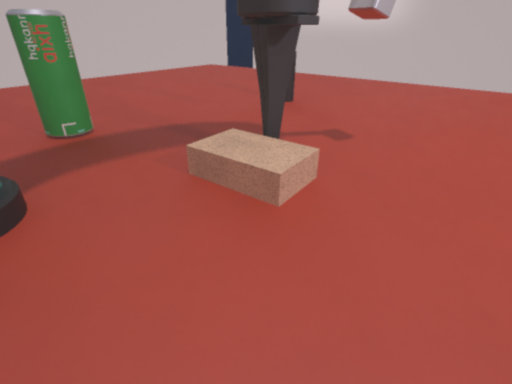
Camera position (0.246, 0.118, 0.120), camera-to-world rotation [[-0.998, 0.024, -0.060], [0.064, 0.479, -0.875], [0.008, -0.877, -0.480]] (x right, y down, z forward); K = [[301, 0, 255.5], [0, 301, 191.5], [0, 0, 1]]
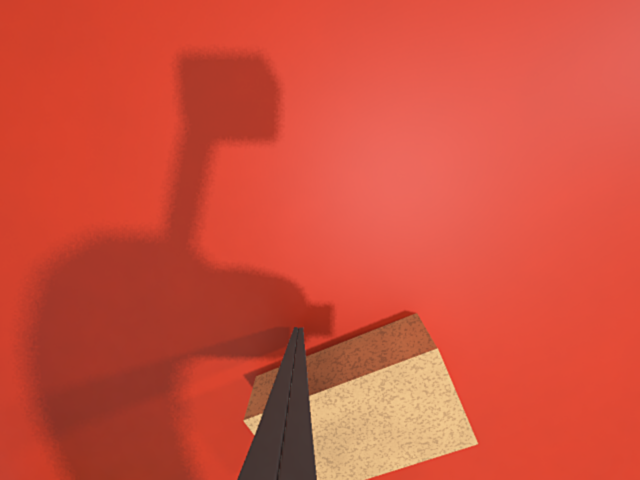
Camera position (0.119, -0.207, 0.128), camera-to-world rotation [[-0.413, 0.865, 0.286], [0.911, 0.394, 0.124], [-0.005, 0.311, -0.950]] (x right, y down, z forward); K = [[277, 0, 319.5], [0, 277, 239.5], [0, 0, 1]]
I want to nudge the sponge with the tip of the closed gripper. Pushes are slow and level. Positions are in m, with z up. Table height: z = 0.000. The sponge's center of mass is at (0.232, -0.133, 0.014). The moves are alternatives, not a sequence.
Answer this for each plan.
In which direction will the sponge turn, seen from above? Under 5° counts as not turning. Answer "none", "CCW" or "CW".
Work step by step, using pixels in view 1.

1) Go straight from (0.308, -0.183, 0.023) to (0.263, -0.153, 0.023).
Center of mass: (252, 161)
Path: (175, 135) to (217, 144)
The line of the push goes through the center of mass.
That leaves almost no lever to turn it.
Answer: none

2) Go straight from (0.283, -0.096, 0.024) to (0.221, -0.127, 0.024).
Center of mass: (252, 161)
Path: (188, 169) to (265, 153)
Looking along the push, its line passes 0.010 m right of the center of mass.
Pushing on the right turns it counterclockwise.
Answer: CCW

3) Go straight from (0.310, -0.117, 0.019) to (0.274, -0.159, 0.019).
Center of mass: (252, 161)
Path: (160, 165) to (206, 147)
Looking along the push, its line passes 0.049 m left of the center of mass.
Pushing on the left turns it clockwise.
Answer: CW

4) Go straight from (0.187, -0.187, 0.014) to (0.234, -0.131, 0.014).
Center of mass: (252, 161)
Path: (291, 141) to (250, 162)
The line of the push goes through the center of mass.
That leaves almost no lever to turn it.
Answer: none

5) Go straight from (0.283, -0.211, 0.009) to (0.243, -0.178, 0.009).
Center of mass: (252, 161)
Path: (203, 139) to (239, 148)
Looking along the push, its line passes 0.028 m left of the center of mass.
Pushing on the left turns it clockwise.
Answer: CW

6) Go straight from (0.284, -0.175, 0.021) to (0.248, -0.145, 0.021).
Center of mass: (252, 161)
Path: (198, 139) to (234, 149)
Looking along the push, its line passes 0.001 m right of the center of mass.
That leaves almost no lever to turn it.
Answer: none
